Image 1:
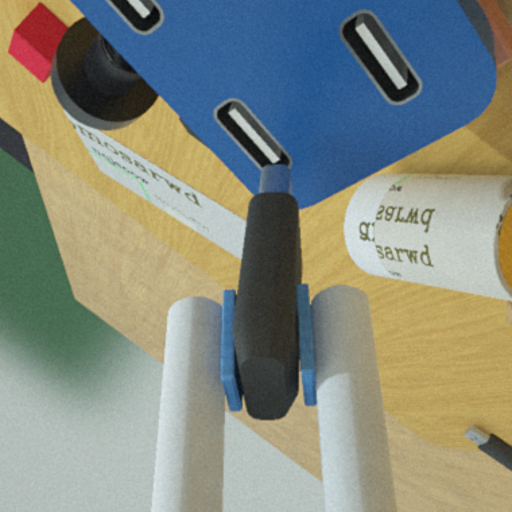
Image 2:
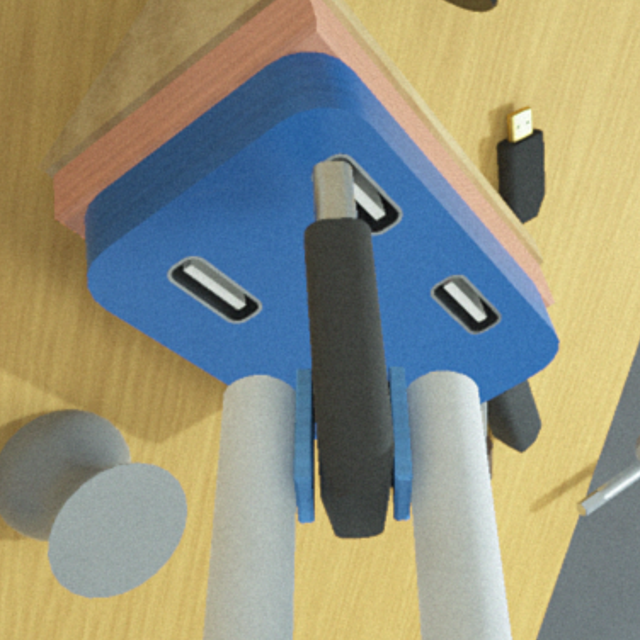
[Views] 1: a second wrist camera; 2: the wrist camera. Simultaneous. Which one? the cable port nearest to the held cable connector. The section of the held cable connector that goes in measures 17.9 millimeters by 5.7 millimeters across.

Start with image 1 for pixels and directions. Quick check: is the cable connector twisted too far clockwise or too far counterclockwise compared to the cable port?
clockwise
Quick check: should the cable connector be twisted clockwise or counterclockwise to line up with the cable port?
counterclockwise
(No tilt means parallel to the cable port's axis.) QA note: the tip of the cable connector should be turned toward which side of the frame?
Right
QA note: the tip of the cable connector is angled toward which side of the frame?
Left
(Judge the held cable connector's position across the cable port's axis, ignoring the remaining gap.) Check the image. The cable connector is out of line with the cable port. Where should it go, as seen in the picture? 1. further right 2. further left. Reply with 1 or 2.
2
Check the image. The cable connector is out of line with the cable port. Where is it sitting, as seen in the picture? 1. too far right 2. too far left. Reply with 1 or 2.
1
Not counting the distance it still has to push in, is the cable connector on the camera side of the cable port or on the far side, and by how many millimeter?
On the far side, 6.1 mm.
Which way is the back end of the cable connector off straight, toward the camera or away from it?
Toward the camera, by 7.2°.
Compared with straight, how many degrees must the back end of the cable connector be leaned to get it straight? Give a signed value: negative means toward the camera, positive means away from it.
+7.2°
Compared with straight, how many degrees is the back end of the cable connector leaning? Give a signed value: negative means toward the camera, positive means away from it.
-7.2°
